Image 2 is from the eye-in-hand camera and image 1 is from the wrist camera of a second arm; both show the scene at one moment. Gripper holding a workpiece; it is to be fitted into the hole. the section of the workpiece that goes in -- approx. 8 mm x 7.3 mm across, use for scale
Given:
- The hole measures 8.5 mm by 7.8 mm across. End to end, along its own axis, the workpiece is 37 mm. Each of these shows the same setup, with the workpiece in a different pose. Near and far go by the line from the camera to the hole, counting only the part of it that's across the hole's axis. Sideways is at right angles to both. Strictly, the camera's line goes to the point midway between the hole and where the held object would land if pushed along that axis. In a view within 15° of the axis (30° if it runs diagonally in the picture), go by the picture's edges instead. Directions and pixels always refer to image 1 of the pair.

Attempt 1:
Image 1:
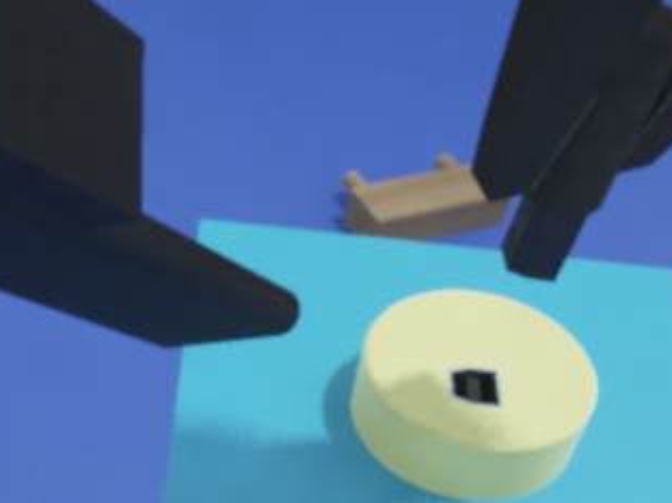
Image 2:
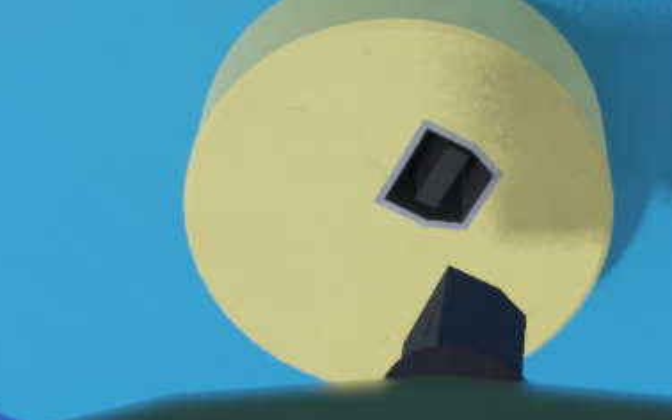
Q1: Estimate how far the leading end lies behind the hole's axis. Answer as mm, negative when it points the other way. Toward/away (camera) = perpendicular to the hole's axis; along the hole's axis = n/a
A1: -4.2
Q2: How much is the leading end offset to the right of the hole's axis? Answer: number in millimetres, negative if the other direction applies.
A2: +1.1
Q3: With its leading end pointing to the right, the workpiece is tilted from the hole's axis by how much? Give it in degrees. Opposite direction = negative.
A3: -4
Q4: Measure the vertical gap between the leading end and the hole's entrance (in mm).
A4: 28.5

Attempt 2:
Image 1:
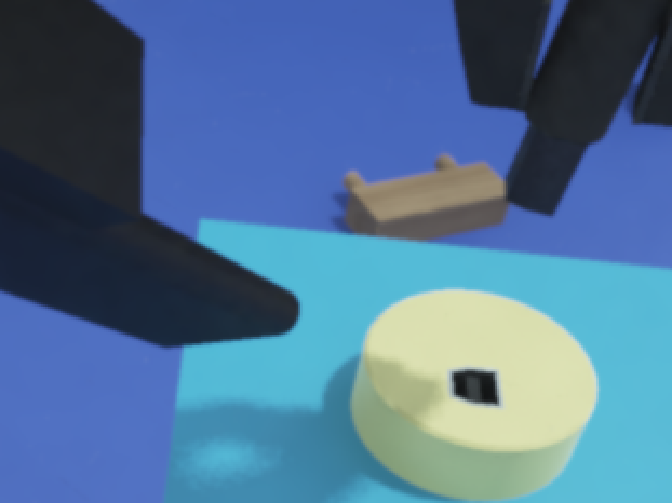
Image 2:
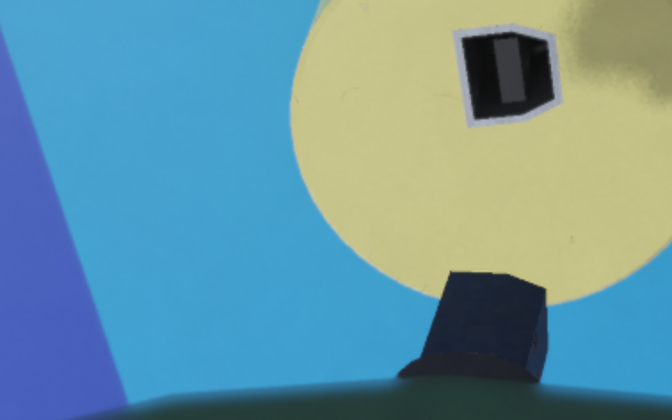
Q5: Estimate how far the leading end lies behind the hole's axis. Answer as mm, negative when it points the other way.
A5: +2.9
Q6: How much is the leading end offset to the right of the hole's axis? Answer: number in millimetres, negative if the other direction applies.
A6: -2.0
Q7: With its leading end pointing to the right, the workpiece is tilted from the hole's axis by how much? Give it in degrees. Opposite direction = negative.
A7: -6
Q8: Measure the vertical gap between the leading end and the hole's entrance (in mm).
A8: 34.5

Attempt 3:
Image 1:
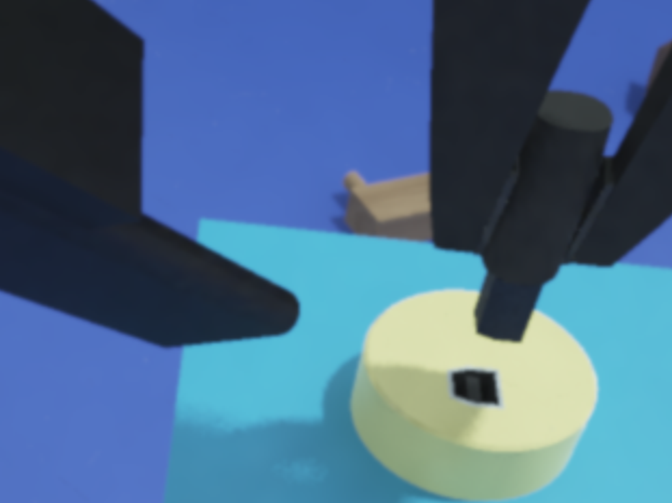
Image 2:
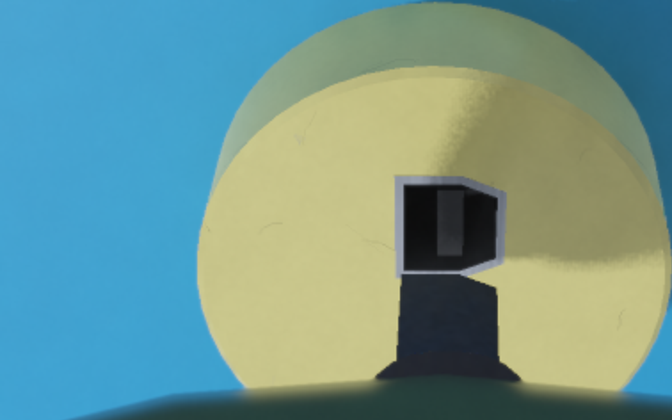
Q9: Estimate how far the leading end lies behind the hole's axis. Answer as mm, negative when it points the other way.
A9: 0.0
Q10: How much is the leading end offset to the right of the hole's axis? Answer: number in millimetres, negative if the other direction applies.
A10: 0.0
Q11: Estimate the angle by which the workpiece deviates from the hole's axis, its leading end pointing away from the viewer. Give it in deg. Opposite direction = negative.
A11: 0
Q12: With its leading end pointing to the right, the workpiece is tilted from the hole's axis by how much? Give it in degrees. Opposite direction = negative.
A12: 0
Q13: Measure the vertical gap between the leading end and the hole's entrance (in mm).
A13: 13.1

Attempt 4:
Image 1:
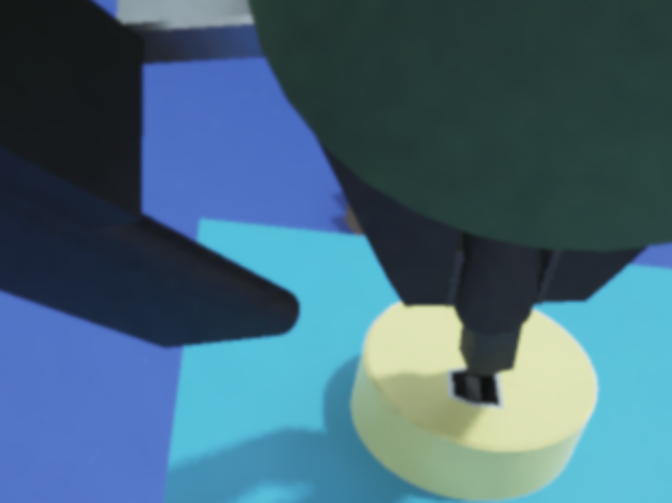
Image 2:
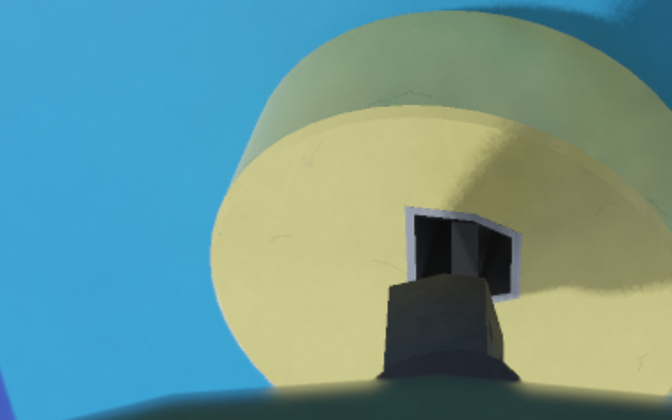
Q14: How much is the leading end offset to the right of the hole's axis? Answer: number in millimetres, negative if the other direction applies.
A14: -0.1
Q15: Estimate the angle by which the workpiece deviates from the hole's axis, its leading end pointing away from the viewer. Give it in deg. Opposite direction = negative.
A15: +13
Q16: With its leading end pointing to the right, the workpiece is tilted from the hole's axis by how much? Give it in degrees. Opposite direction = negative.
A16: +7
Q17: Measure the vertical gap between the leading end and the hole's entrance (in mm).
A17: 6.5
